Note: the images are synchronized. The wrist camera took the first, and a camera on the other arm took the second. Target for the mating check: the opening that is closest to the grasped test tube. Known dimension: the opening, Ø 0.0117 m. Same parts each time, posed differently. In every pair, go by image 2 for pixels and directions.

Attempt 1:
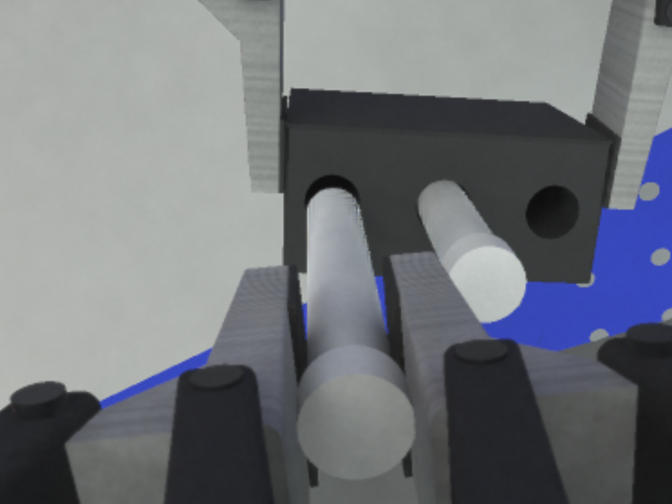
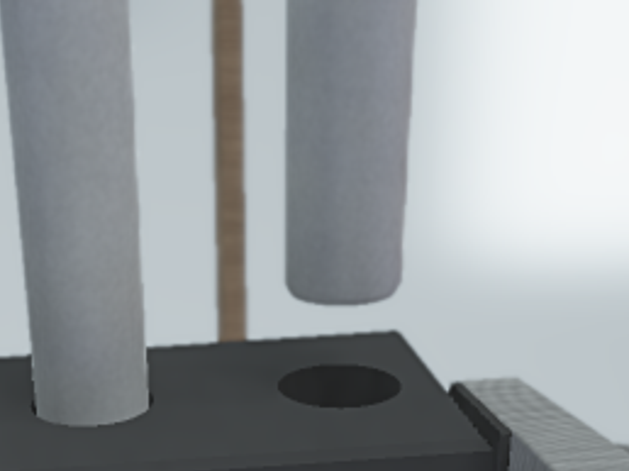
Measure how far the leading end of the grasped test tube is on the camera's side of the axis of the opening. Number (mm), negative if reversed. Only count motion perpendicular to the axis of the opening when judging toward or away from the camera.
-0.1
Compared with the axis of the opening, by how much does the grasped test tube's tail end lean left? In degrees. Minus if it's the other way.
0
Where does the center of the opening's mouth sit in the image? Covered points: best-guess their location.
(339, 385)

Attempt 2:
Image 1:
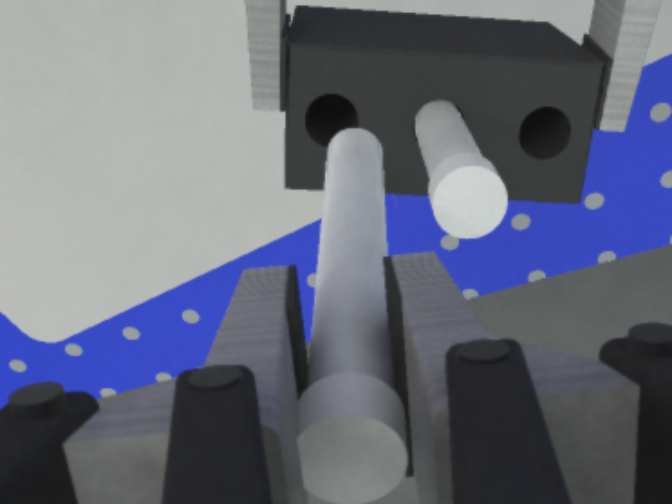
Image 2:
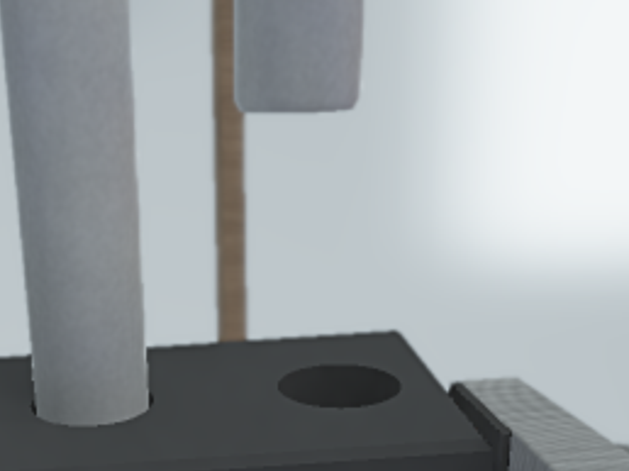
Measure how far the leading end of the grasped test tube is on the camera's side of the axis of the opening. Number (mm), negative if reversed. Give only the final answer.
1.0
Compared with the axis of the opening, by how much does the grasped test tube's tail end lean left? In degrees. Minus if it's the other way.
0
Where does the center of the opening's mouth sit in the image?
(339, 385)

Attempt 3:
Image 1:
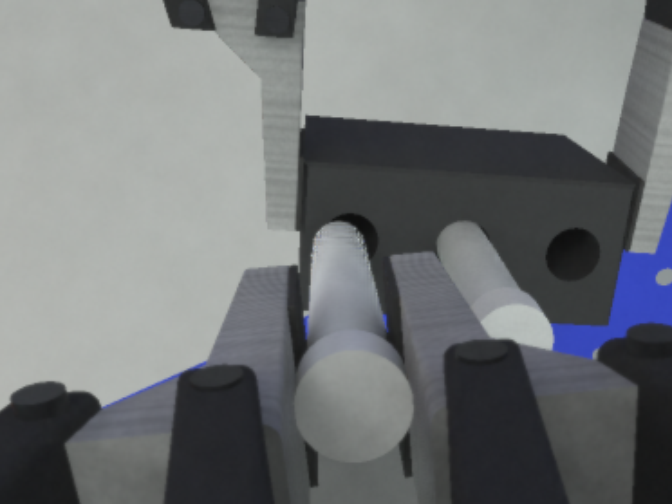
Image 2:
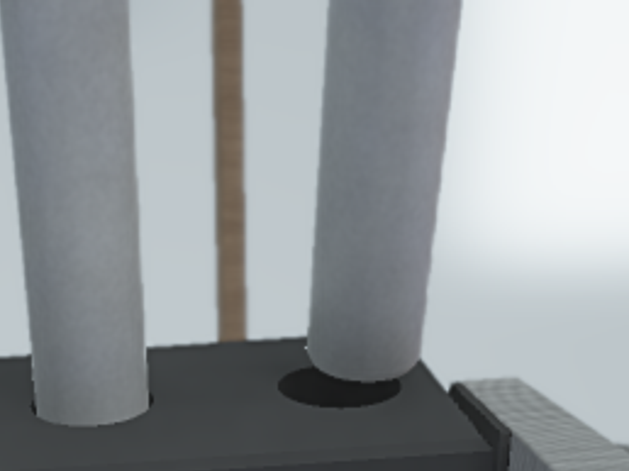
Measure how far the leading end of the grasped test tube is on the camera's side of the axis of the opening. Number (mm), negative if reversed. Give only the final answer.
-1.2
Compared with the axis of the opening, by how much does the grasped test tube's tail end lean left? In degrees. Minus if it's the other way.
-2
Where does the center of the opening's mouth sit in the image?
(339, 385)

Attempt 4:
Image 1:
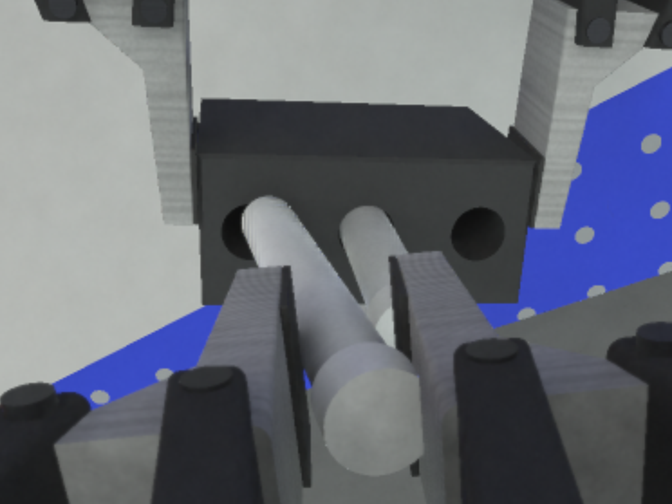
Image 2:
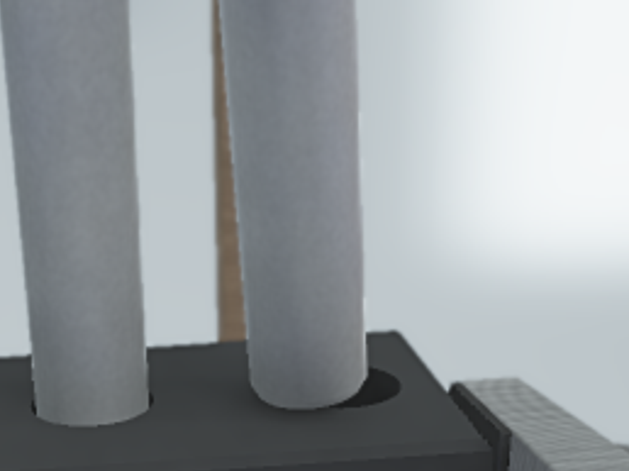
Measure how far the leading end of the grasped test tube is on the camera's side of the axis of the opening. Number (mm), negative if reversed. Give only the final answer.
3.2
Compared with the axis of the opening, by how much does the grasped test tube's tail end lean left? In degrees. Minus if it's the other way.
4
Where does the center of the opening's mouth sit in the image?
(339, 385)
